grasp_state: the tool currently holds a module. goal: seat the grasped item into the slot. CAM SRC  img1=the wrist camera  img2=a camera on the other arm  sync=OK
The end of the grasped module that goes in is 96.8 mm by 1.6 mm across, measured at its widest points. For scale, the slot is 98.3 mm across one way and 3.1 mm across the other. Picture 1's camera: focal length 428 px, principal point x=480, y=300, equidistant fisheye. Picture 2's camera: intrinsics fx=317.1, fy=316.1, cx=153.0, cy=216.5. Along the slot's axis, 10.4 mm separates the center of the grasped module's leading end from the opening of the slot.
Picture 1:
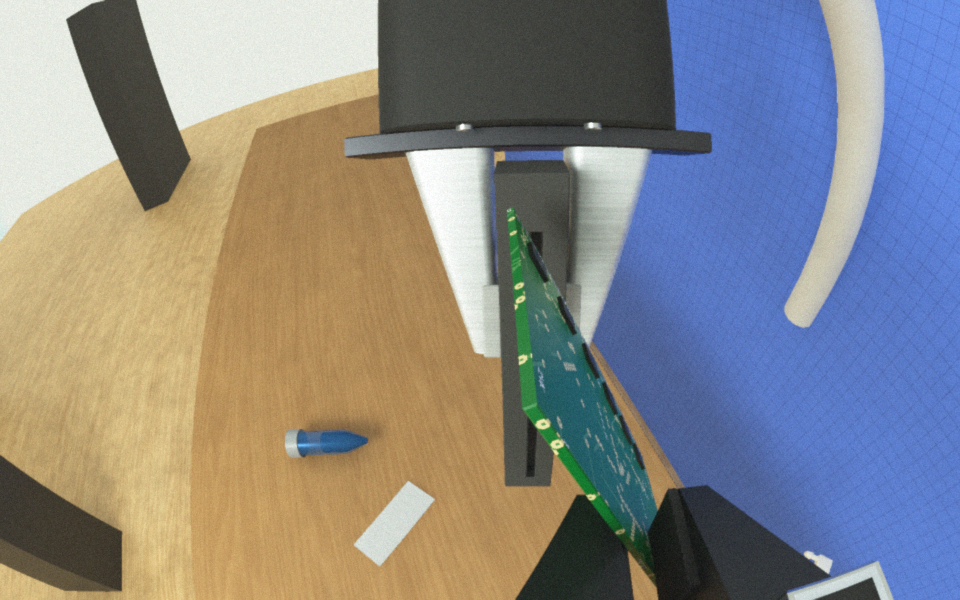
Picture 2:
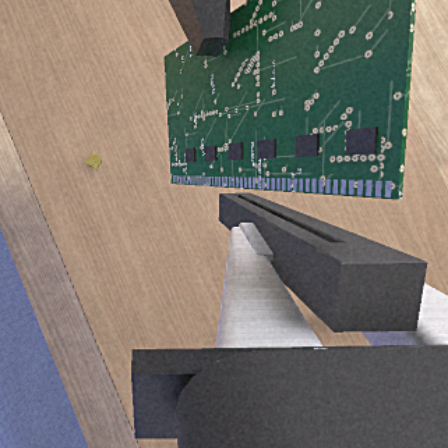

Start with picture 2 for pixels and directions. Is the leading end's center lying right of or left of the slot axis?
left
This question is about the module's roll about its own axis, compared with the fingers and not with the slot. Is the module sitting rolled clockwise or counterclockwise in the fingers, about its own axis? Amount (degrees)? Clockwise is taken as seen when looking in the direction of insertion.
counterclockwise, 27°
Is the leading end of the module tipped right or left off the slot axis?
right
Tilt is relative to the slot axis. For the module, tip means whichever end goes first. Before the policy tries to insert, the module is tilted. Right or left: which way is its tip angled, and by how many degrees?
Right, 3 degrees
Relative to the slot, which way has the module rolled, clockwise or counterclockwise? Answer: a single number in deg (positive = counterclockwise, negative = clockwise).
+27
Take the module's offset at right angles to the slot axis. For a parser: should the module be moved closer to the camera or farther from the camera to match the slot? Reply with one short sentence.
It should be moved farther from the camera.
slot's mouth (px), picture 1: x=534, y=383
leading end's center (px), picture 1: x=593, y=363
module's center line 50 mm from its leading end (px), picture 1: x=636, y=530
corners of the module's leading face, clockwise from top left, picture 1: x=512, y=219, x=518, y=216, x=640, y=451, x=636, y=453
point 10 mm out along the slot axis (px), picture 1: x=534, y=406
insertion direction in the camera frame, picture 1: [0.08, -0.50, 0.86]
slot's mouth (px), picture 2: x=268, y=209
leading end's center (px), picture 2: x=242, y=188
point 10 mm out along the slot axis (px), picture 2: x=269, y=184
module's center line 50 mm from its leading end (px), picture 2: x=239, y=33
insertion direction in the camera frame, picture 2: [0.01, 0.98, 0.19]
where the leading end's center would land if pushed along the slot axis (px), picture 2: x=241, y=217
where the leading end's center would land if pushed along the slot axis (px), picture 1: x=588, y=340
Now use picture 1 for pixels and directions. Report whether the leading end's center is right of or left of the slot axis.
right
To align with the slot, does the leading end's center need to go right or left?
left
